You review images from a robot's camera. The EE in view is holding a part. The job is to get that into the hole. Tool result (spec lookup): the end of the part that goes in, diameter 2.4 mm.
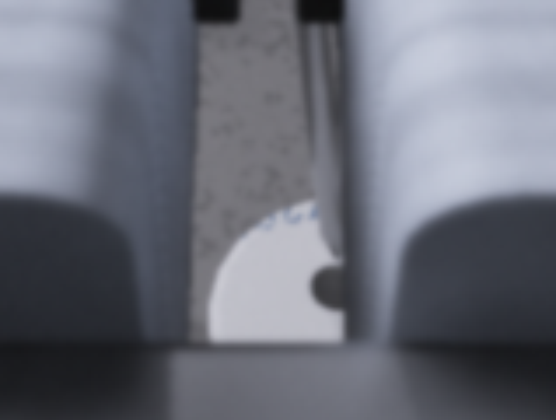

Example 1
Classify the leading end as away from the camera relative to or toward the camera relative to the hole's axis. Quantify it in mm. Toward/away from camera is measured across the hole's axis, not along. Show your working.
Leading end at [336, 258], hole at [336, 287]
Gap along the axis ≈ 2.4 mm
Pushed straight in, it lands at [335, 277]
Its miss has a component of 9.9 px away from the camera
Scale that way ≈ 11.19 px/mm
Offset = 9.9 / 11.19 = 0.9 mm
Final answer: away, 0.9 mm

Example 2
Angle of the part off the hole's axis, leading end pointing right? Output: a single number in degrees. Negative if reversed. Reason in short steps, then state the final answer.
Leading end at [336, 258]
20 mm back along its center line: [318, 88]
If it were straight, that would be at [346, 87]
The difference has a component of 28.0 px left
At about 14.29 px/mm, that's 28.0 / 14.29 = 2.0 mm
Its top leans asin(2.0 / 20) = 6° that way, so its leading end points right
Final answer: 6
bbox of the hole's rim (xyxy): [309, 264, 362, 311]
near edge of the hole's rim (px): [334, 311]
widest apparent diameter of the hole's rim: 53 px
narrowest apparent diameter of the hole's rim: 47 px
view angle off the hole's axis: 34°
